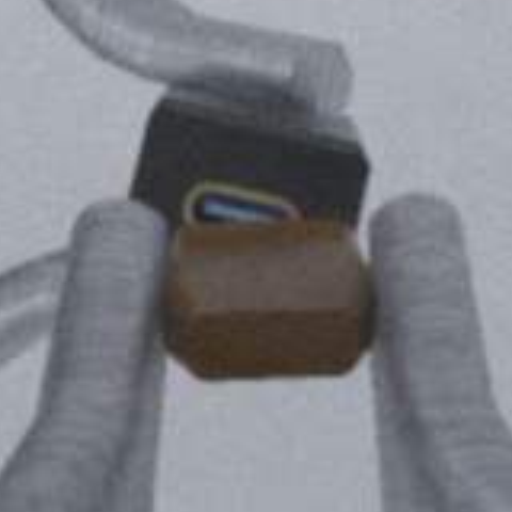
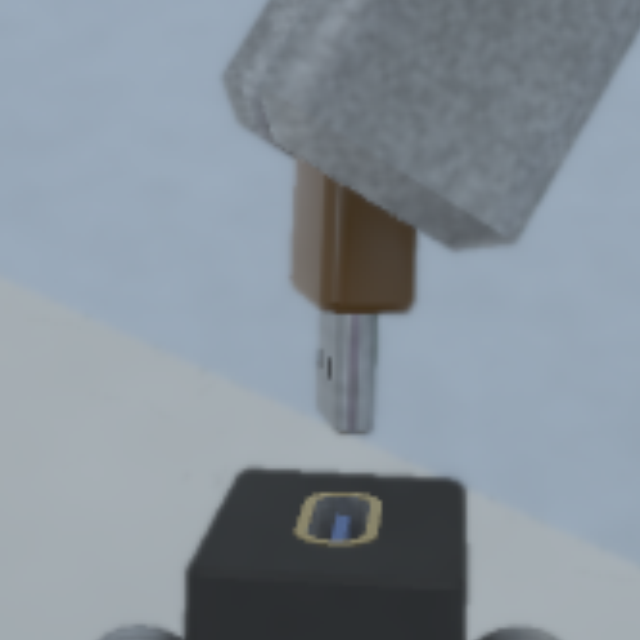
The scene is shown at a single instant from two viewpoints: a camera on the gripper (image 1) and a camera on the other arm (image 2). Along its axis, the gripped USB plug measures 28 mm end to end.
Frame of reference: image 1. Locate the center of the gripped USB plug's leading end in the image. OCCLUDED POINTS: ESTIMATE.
[261, 234]
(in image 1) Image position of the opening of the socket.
[242, 217]
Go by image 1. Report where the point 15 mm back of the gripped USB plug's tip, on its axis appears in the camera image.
[267, 286]
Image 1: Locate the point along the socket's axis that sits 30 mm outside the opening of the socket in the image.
[229, 321]
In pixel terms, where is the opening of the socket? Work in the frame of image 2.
[339, 517]
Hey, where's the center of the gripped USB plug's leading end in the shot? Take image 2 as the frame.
[343, 421]
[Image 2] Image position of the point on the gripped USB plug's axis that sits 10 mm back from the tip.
[350, 248]
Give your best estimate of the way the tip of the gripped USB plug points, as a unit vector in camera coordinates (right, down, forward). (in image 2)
[-0.04, 1.00, -0.07]
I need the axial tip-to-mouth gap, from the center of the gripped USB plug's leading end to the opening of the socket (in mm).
5 mm
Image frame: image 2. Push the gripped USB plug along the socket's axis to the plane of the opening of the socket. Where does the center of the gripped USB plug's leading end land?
[340, 508]
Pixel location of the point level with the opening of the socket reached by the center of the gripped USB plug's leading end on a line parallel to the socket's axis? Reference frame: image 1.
[262, 221]
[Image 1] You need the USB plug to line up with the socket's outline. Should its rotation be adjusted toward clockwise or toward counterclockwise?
It should be adjusted toward clockwise.
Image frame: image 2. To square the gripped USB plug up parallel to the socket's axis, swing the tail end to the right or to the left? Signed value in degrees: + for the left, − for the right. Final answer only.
0
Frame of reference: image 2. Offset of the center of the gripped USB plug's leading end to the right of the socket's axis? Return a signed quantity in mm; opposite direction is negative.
0
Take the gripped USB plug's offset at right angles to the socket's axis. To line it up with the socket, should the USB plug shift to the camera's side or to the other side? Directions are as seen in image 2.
the camera's side
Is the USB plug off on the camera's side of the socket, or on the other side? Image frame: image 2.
the other side
